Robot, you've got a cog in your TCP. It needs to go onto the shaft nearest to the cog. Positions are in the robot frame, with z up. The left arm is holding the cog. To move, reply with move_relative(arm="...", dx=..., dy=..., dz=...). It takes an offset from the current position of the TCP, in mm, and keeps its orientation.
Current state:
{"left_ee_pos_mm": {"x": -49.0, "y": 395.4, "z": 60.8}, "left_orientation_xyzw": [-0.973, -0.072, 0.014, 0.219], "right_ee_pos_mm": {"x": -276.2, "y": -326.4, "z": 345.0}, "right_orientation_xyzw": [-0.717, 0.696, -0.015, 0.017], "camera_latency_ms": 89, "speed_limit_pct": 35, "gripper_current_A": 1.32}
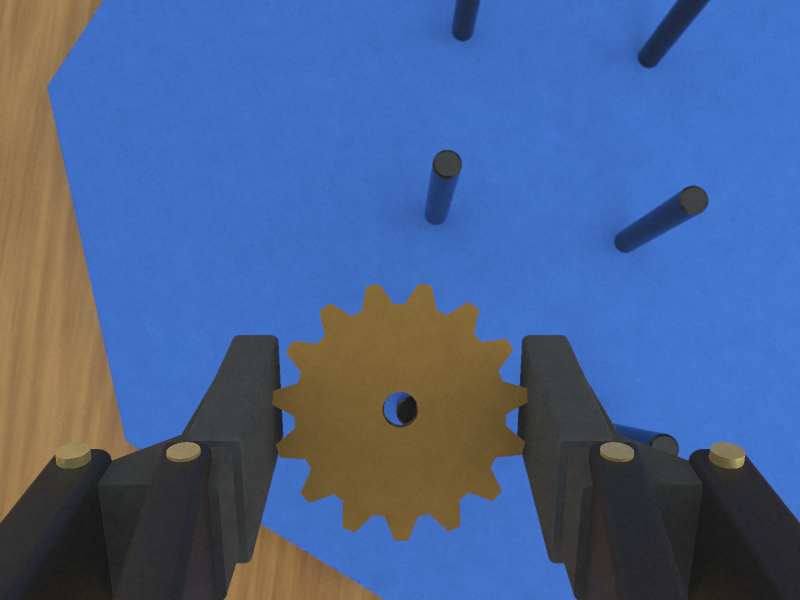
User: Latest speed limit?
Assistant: 35%
